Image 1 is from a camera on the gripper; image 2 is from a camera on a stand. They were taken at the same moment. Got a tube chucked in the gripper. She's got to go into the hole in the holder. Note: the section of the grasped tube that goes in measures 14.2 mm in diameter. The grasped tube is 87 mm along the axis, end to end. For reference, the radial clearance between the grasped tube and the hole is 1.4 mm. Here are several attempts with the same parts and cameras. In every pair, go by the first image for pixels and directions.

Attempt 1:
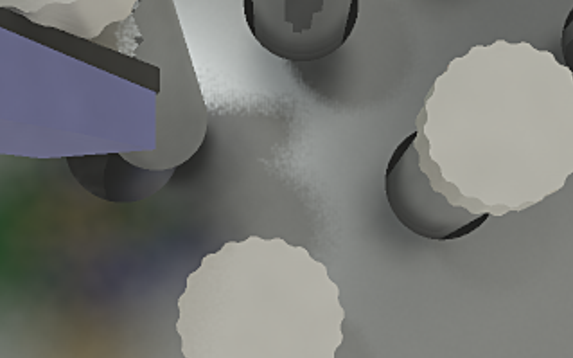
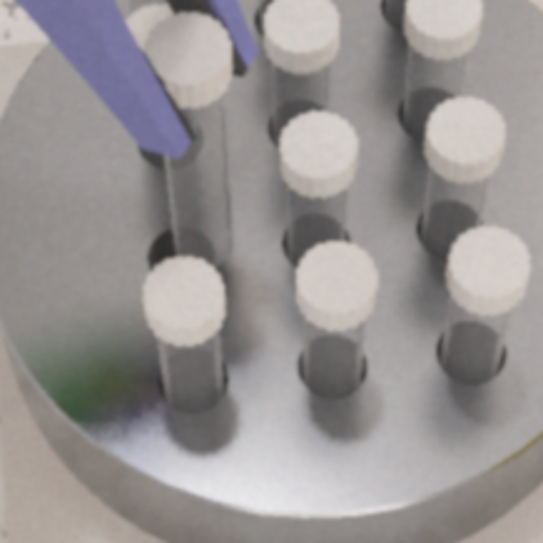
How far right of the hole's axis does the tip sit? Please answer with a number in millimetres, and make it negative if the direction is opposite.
5.9
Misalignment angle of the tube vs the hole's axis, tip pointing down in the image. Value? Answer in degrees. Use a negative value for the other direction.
0
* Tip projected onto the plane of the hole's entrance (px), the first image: x=163, y=131

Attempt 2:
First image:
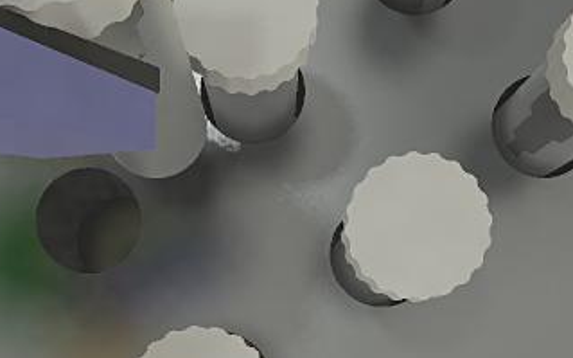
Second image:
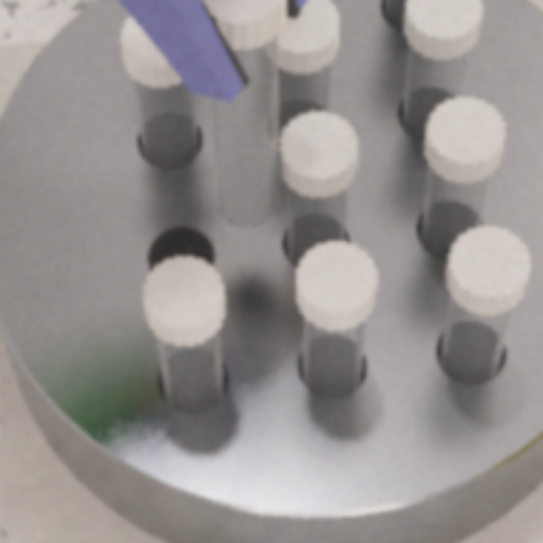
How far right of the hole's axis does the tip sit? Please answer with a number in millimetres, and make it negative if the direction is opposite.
13.3
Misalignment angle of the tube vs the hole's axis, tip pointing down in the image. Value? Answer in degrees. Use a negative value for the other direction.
1
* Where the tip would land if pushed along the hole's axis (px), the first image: x=172, y=156

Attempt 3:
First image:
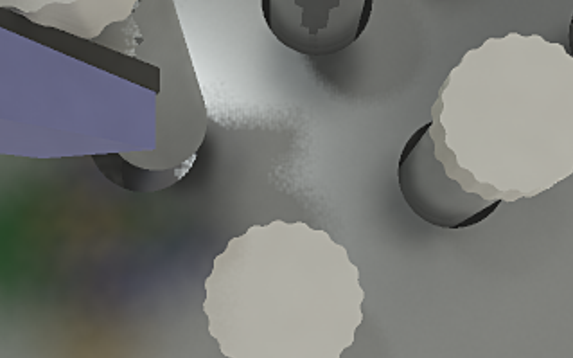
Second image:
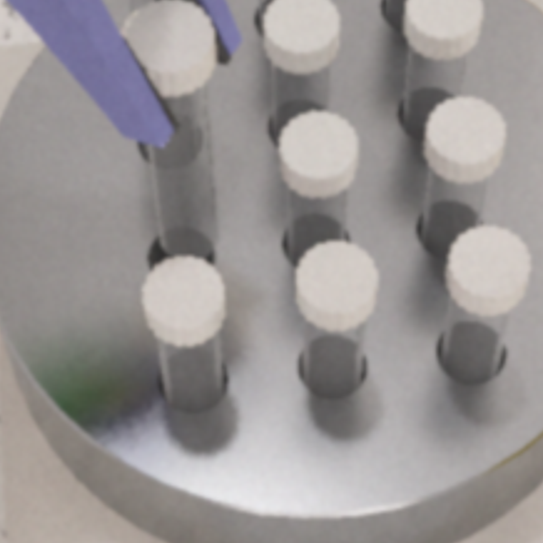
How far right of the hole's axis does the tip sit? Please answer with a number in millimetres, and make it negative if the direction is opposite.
3.4
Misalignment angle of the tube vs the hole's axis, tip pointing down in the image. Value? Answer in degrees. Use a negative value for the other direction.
0
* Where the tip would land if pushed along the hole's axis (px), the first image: x=166, y=137

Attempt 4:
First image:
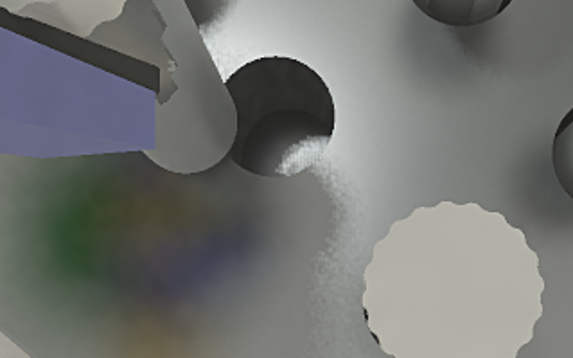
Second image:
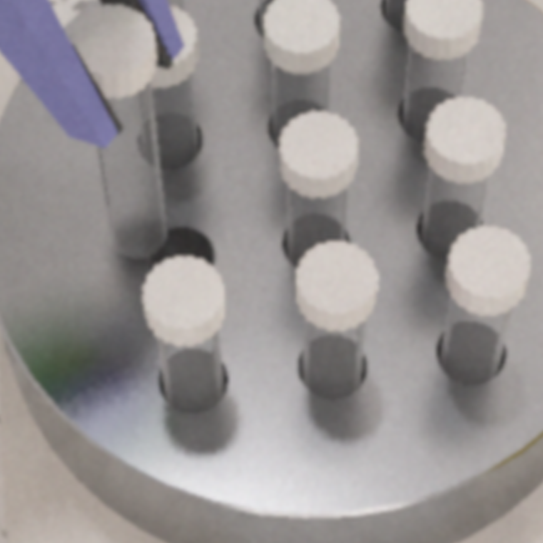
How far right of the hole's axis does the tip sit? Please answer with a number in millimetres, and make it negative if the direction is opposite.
-12.1
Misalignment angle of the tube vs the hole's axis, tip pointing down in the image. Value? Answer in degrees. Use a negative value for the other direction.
0
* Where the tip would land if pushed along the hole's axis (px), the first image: x=188, y=125

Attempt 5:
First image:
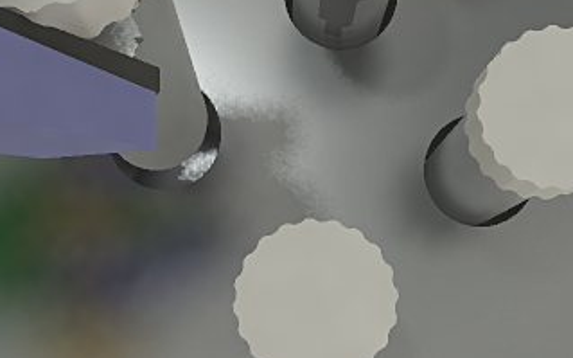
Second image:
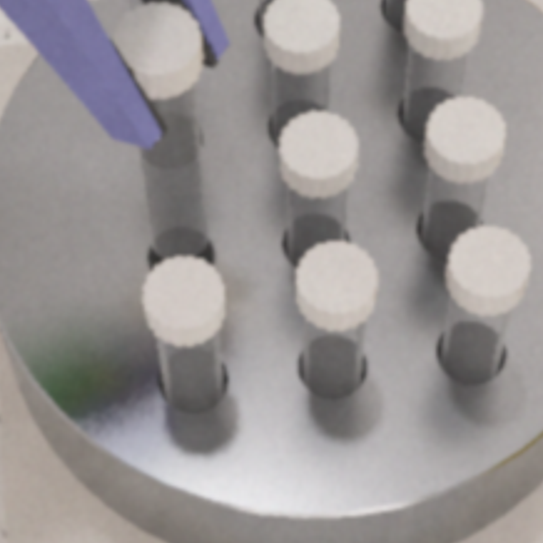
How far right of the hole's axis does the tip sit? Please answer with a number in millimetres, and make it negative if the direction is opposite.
0.0
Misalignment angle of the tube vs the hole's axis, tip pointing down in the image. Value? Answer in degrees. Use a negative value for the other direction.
0
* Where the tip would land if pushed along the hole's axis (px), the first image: x=163, y=132
